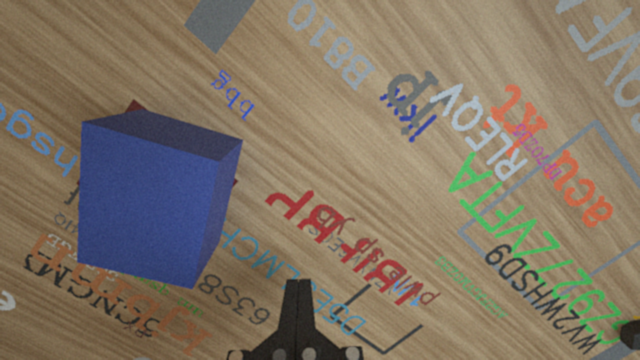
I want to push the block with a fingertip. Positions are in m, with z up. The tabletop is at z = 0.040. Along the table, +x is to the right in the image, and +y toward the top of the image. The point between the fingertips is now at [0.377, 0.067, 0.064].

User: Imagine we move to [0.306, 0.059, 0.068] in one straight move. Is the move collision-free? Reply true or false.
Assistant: true

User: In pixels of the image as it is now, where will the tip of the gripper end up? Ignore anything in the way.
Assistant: [146, 314]

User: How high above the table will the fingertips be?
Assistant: 0.028 m

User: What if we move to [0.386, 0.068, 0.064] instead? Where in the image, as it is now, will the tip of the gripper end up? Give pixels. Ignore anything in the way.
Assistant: [318, 291]

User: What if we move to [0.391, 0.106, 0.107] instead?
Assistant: [339, 291]
